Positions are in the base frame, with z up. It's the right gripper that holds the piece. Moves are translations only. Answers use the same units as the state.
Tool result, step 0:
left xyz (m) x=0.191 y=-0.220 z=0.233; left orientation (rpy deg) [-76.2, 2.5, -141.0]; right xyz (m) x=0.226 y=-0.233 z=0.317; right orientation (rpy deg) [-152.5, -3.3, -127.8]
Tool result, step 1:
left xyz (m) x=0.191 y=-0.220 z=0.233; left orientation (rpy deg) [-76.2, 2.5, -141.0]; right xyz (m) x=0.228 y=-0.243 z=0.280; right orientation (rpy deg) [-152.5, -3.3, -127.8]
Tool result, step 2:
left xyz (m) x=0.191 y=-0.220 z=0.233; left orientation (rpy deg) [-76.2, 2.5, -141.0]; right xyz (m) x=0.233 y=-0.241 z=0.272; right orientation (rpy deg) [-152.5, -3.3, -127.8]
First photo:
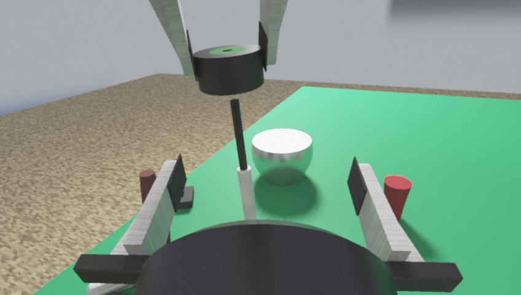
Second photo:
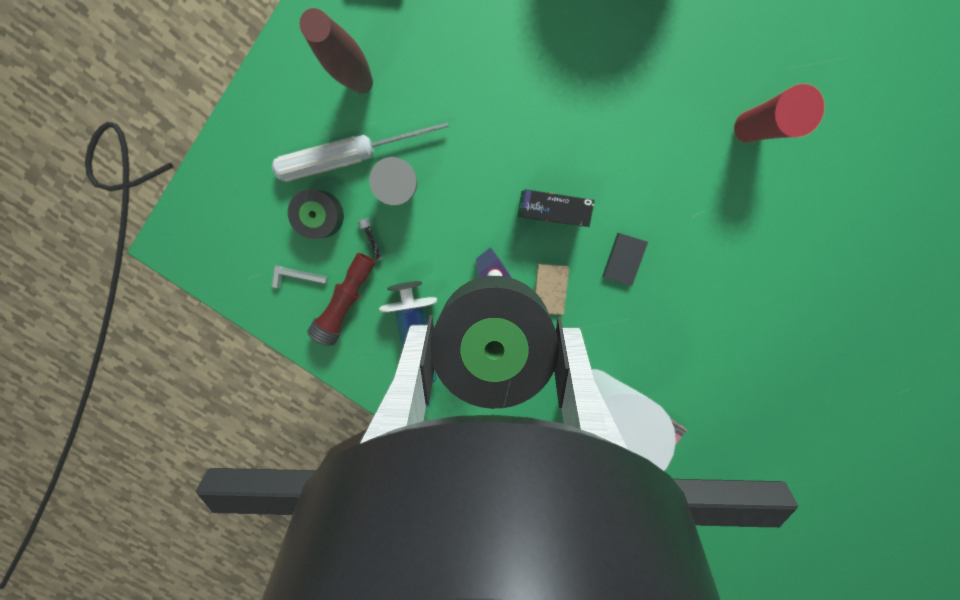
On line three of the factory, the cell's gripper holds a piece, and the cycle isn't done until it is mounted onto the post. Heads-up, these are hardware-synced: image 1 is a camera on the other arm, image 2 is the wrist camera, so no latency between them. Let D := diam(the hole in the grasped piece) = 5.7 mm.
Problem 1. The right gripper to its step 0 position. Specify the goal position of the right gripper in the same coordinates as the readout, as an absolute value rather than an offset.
x=0.226 y=-0.233 z=0.317
